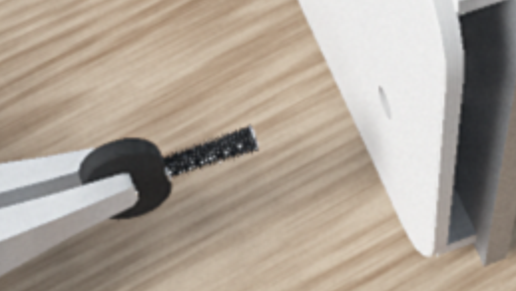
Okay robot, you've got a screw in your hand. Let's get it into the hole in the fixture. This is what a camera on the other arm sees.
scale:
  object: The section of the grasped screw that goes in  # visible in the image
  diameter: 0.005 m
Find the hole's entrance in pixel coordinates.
[384, 102]
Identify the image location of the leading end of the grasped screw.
[254, 137]
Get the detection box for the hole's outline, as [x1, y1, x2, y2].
[378, 85, 391, 119]
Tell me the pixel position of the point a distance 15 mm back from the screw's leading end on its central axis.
[168, 166]
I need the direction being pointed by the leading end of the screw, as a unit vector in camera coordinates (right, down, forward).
[0.93, -0.34, 0.14]
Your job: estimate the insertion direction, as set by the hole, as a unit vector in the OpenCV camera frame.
[0.93, -0.35, 0.14]
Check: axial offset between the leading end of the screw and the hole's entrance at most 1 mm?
no
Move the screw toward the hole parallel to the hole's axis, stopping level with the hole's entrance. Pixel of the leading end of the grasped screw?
[381, 93]
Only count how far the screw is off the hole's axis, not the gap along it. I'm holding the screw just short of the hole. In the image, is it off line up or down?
up
